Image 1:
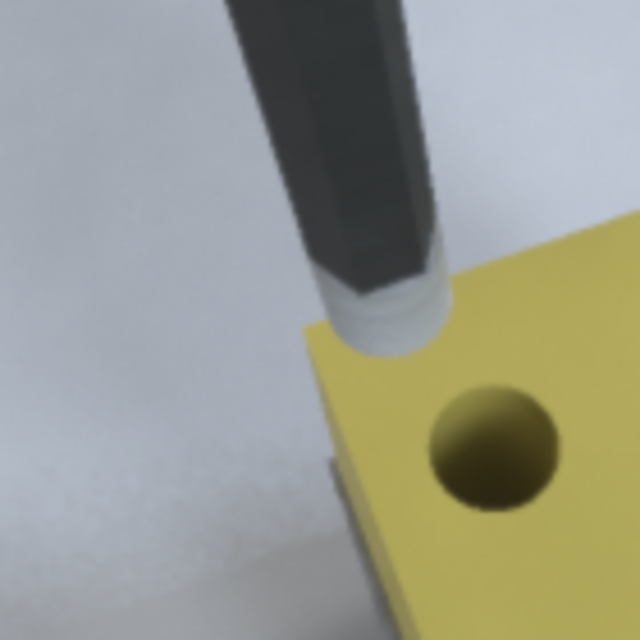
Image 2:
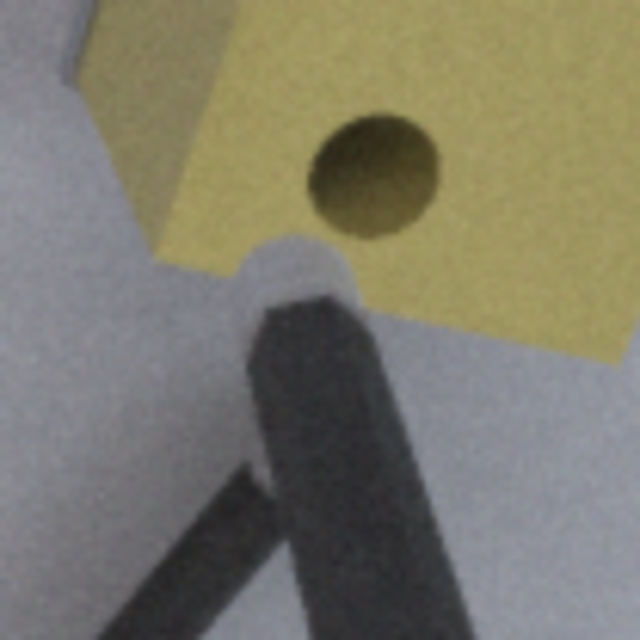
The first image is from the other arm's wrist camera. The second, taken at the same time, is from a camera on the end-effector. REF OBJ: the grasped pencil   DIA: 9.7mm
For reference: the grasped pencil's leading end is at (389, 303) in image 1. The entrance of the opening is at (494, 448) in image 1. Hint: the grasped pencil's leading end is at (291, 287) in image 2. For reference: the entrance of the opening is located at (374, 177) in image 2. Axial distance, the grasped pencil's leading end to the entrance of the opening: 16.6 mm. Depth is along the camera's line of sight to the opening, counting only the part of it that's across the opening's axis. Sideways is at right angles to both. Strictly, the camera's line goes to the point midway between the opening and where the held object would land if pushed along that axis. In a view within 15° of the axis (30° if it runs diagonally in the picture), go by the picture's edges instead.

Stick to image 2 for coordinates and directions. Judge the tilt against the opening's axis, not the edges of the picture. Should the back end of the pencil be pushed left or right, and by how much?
Right, 5°
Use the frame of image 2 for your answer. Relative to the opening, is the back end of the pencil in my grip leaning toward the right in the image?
No
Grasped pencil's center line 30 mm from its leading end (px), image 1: (340, 102)
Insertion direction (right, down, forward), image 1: [-0.07, 0.21, 0.98]
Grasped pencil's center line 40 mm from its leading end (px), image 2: (360, 529)
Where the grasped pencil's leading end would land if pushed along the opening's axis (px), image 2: (249, 209)
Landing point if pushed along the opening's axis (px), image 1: (397, 369)
